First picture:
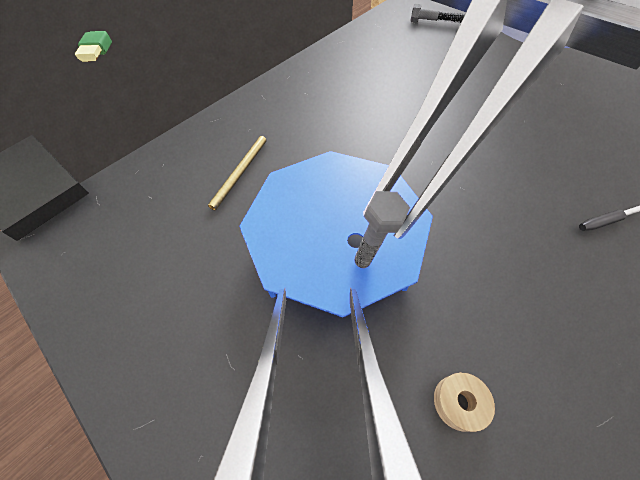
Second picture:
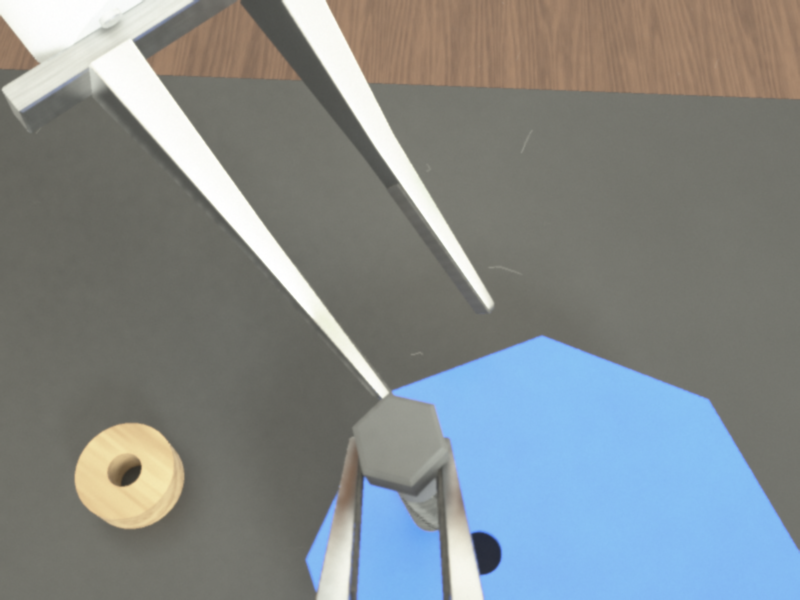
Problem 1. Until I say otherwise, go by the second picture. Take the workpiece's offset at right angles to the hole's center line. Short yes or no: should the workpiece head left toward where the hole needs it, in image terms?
No

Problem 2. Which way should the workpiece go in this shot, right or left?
It should go right.

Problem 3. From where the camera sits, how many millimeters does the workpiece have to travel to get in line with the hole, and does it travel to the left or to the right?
11.7 mm, to the right

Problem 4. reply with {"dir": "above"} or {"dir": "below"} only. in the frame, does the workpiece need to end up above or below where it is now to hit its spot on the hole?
{"dir": "below"}

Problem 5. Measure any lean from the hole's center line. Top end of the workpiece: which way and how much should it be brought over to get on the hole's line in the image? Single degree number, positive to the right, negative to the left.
7°

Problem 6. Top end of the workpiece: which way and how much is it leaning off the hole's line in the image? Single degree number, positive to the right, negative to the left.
-7°

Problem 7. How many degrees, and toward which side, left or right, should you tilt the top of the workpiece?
7 degrees, right
